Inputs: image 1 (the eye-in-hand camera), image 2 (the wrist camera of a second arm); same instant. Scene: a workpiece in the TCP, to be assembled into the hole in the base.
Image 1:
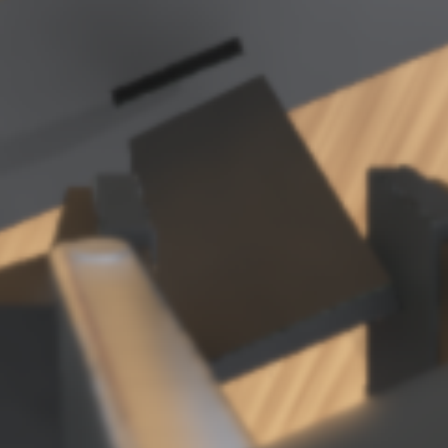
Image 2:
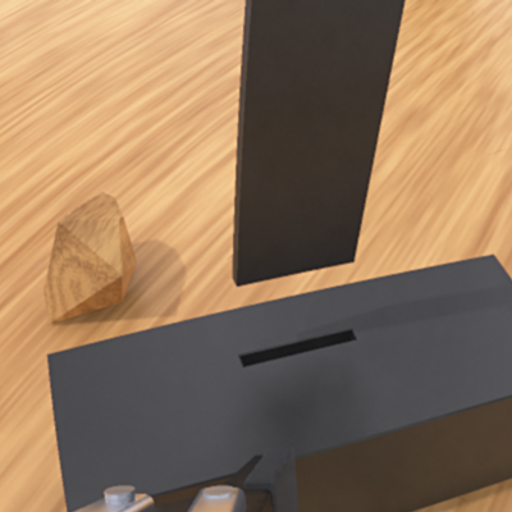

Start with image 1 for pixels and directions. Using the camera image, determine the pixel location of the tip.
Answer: (198, 113)

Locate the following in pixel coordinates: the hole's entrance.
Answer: (176, 72)

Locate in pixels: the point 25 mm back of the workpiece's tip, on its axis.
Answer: (209, 150)

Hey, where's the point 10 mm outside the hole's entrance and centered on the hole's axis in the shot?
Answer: (183, 80)

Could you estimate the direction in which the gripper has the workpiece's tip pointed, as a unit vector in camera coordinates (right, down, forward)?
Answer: [0.13, -0.21, 0.97]

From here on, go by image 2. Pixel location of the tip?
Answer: (294, 270)

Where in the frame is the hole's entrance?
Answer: (299, 346)

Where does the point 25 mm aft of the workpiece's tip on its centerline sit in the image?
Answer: (306, 170)

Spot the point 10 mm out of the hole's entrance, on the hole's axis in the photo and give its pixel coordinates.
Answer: (299, 316)

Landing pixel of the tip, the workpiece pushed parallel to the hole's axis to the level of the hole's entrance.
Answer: (293, 332)

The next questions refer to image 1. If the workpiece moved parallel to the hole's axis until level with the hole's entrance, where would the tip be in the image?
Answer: (184, 93)

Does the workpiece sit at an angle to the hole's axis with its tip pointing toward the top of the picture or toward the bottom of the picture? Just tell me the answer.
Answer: Up

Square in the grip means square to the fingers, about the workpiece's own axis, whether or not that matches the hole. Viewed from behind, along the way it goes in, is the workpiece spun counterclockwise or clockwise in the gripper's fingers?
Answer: counterclockwise

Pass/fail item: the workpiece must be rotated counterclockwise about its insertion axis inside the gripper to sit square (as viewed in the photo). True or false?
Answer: False

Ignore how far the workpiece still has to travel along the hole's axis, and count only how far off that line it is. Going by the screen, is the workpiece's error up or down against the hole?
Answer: The error is down on the screen.

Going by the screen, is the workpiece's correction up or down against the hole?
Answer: The correction is up on the screen.

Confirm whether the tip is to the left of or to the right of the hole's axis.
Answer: Right

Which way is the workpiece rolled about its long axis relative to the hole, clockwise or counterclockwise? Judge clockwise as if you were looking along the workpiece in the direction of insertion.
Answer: Counterclockwise

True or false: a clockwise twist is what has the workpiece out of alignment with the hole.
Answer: False
